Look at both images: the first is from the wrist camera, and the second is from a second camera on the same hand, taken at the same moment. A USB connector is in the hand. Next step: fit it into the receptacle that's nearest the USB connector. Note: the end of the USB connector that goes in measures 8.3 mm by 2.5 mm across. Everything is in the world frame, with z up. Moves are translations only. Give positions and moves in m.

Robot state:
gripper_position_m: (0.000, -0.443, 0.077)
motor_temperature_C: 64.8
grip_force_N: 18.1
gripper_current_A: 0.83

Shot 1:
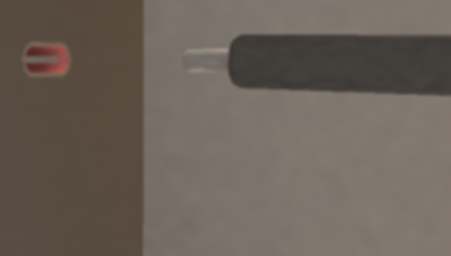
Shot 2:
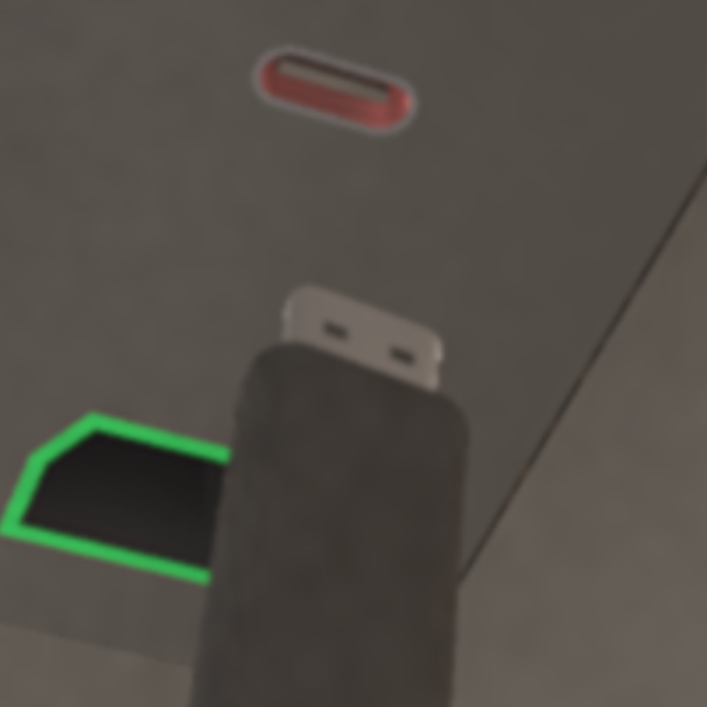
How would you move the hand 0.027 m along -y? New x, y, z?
(0.000, -0.470, 0.077)
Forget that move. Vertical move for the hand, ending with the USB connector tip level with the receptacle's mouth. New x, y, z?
(0.000, -0.443, 0.056)
